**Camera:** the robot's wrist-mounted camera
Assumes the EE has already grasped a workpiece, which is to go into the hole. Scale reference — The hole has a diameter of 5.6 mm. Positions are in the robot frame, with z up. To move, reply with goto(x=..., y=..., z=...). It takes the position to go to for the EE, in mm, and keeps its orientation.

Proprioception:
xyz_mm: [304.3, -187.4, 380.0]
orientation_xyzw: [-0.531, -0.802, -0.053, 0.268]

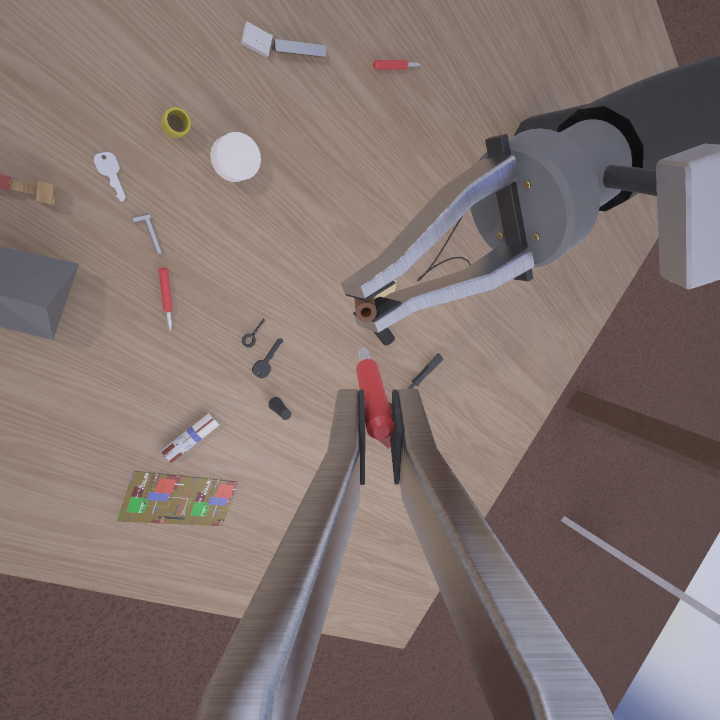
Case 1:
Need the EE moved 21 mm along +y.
goto(x=304.3, y=-166.4, z=380.0)
